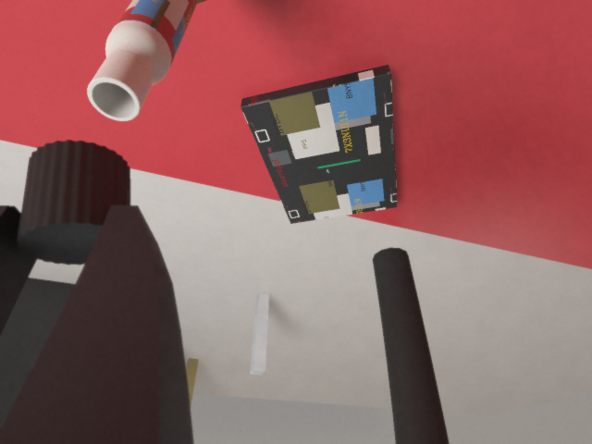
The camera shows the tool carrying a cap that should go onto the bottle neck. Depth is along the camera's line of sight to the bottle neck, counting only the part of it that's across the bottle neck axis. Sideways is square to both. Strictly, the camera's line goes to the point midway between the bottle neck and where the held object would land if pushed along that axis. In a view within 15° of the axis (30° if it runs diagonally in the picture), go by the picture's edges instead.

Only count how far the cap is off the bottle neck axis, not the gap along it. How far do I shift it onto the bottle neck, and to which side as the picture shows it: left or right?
1.1 mm to the left
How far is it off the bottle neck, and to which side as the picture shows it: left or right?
1.1 mm to the right
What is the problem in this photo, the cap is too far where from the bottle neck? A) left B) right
B
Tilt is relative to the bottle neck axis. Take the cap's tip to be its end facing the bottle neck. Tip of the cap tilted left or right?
Left
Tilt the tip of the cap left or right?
Right
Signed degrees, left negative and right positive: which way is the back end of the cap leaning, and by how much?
+17°
